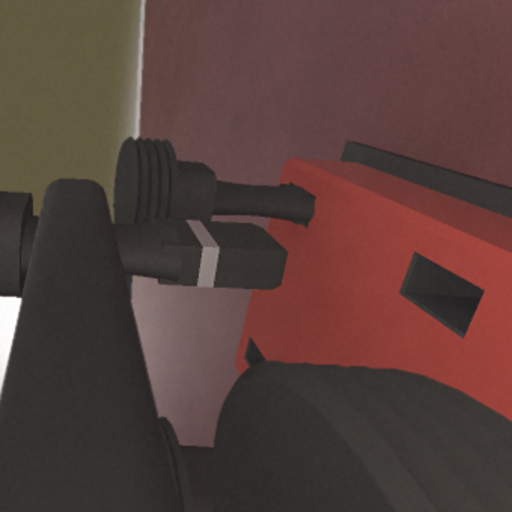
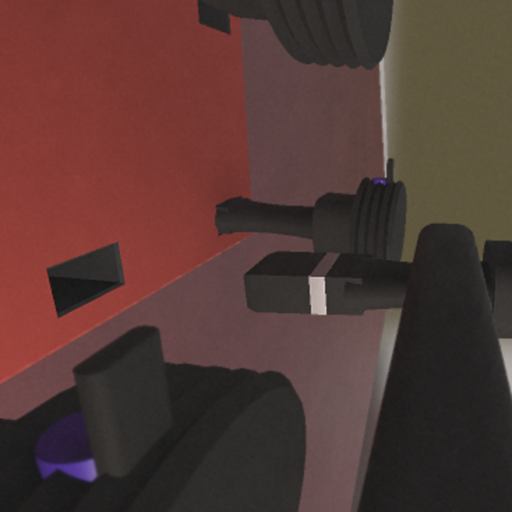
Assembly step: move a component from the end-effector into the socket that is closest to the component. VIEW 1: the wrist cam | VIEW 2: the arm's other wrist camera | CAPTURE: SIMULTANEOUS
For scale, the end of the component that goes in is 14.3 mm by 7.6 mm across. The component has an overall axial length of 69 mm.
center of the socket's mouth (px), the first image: (437, 291)
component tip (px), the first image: (271, 255)
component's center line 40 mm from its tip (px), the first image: (60, 244)
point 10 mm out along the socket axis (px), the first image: (382, 287)
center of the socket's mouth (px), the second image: (90, 276)
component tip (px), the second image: (258, 279)
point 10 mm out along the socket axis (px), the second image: (145, 281)
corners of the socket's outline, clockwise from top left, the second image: (49, 270), (116, 244), (122, 282), (60, 314)
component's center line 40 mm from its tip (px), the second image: (456, 285)
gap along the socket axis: 27 mm
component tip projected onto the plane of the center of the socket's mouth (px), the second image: (124, 267)
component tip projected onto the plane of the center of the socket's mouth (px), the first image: (406, 265)
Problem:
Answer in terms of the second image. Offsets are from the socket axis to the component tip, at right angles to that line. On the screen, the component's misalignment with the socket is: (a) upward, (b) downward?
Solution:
(a) upward
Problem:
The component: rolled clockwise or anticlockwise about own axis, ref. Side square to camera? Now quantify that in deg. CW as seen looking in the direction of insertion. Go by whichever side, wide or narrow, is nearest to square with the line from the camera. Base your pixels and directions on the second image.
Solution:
anticlockwise, 22 deg
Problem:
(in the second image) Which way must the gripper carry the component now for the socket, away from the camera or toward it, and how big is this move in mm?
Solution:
Toward the camera, 8 mm.
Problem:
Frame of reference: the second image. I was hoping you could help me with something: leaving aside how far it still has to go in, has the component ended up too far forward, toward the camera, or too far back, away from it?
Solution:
back
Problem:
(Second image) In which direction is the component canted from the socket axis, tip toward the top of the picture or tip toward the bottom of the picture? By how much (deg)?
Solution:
down, 3 deg
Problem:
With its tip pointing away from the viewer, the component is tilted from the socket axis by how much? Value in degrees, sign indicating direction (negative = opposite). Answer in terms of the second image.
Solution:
-1
